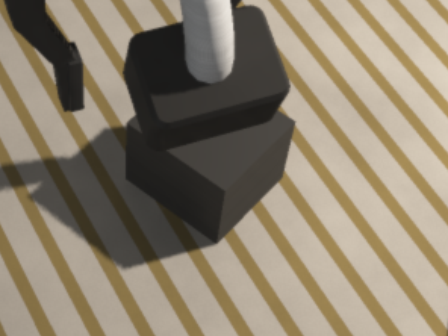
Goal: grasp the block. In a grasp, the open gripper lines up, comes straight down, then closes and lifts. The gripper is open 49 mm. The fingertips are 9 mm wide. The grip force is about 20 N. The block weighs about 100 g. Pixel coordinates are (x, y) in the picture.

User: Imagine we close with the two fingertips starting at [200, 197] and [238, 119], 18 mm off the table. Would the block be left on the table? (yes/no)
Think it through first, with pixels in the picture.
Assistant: Way in: a finger hits the block at [210, 179].
Answer: yes
